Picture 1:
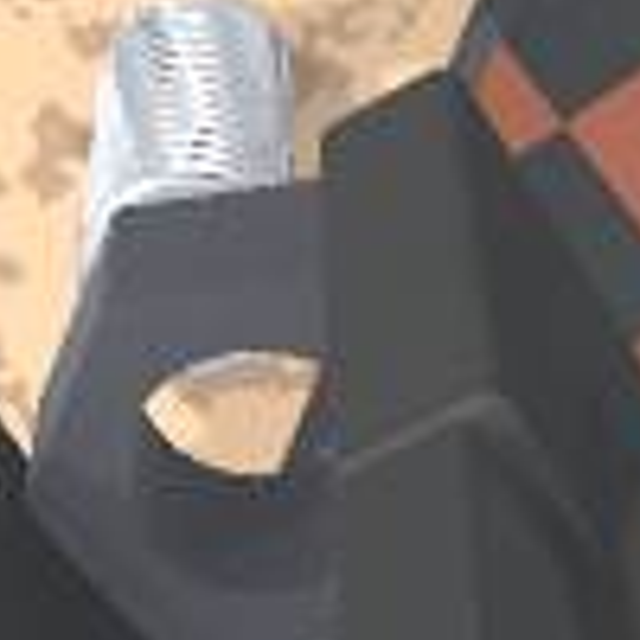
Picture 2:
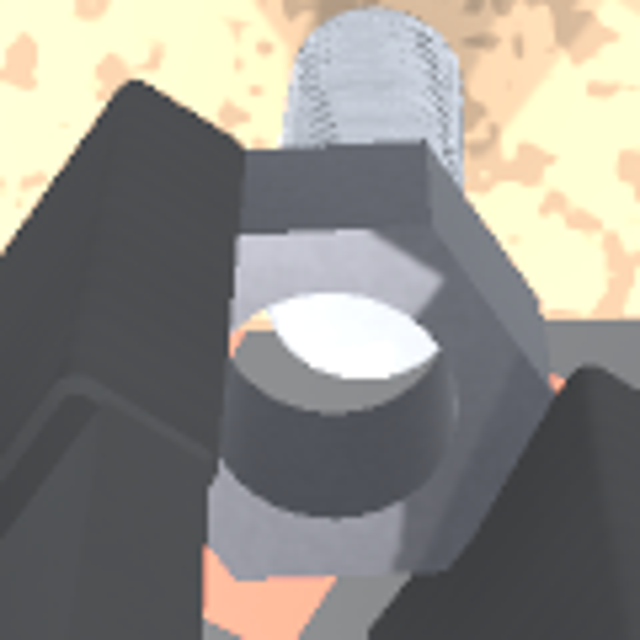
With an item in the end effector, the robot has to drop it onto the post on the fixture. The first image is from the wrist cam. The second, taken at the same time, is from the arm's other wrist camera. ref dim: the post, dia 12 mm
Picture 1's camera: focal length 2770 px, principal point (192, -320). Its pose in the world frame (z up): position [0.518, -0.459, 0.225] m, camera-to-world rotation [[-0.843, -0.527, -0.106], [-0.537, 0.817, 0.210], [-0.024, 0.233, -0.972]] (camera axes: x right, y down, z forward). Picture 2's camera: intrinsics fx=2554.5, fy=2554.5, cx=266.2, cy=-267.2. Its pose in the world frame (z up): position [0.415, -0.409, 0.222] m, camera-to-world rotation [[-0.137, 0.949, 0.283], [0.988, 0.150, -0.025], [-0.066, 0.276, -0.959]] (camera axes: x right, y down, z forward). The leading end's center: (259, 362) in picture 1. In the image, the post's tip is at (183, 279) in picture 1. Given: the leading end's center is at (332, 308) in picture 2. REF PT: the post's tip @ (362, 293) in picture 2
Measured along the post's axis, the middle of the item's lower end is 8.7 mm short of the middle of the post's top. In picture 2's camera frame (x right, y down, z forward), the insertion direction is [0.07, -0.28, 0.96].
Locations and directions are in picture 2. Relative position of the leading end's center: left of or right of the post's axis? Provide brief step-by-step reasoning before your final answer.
Leading end at (332, 308), post at (362, 293)
Gap along the axis ≈ 8.7 mm
Pushed straight on, it lands at (338, 233)
Its miss has a component of 28.4 px left
Scale that way ≈ 17.56 px/mm
Offset = 28.4 / 17.56 = 1.6 mm
So: Left
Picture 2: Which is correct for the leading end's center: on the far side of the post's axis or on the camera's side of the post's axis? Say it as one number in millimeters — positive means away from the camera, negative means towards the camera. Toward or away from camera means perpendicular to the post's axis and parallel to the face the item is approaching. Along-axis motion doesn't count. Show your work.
Picture 2: leading end at (332, 308), post at (362, 293)
Picture 1: leading end at (259, 362), post at (183, 279)
Let g be the gap along the axis, d the offset away from picture 2's camera, and s the offset to the right in picture 2
s ≈ -1.6 mm
In picture 2 it looks 0.9 mm out along the axis: 0.48 g + 0.88 d + 0.01 s = 0.9
In picture 1 it looks 3.8 mm out along the axis: 0.43 g - 0.37 d + 0.82 s = 3.8
Solving: g = 8.7 mm, d = -3.7 mm
So: -3.7
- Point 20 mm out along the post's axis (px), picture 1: (172, 473)
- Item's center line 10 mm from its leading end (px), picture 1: (257, 472)
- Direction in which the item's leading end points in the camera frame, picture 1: [0.03, -0.27, 0.96]
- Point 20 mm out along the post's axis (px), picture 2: (350, 488)
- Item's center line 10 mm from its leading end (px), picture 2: (331, 405)
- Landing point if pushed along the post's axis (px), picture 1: (259, 285)
